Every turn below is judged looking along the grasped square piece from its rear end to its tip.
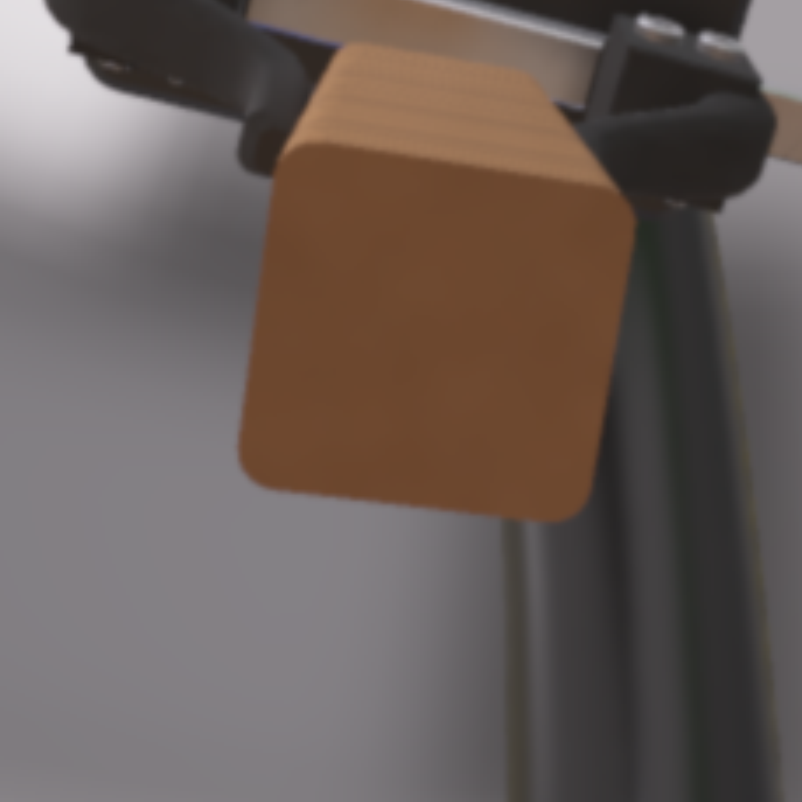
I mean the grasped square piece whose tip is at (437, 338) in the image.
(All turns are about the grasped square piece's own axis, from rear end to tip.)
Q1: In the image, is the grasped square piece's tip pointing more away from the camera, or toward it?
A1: Toward
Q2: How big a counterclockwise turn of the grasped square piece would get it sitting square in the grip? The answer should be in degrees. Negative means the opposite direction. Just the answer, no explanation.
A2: +5
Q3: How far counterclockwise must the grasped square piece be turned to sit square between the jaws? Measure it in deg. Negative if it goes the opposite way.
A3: +5
